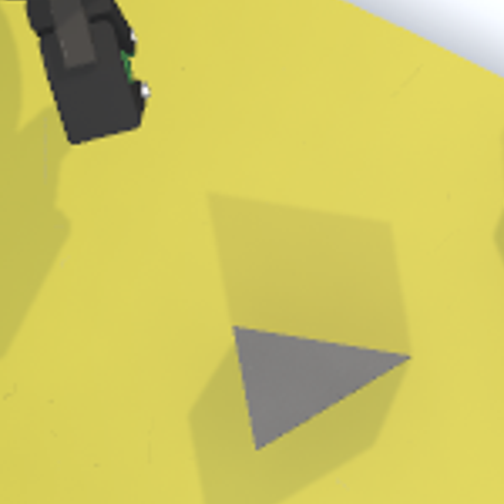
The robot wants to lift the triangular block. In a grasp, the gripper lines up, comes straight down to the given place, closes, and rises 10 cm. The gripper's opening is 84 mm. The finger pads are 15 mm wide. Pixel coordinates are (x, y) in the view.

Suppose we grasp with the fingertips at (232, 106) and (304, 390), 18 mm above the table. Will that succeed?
No
